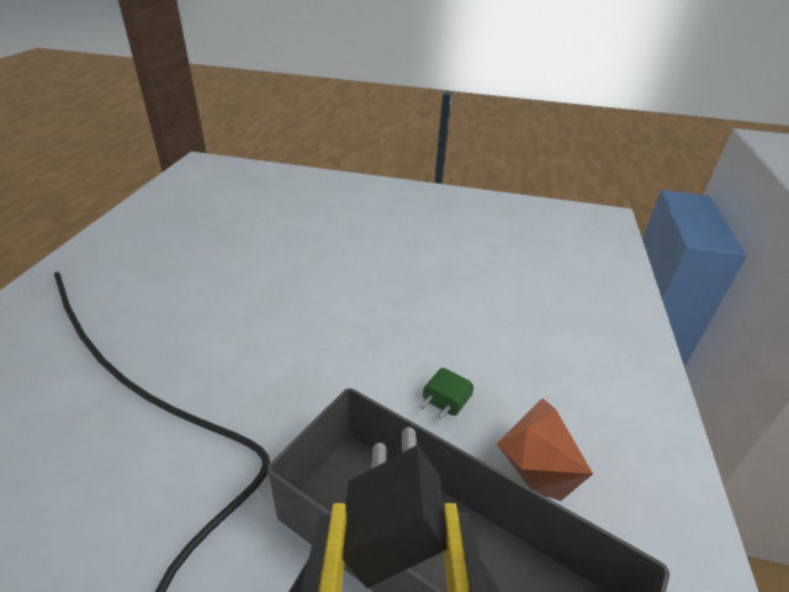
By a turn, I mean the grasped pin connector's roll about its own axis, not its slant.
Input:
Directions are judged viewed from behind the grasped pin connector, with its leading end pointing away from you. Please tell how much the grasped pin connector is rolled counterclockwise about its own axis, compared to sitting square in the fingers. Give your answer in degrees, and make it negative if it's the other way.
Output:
32

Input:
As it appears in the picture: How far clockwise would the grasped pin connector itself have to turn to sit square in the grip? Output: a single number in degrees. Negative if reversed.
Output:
32

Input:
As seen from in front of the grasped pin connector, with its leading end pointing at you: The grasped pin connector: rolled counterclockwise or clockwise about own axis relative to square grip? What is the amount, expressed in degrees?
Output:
clockwise, 32 deg
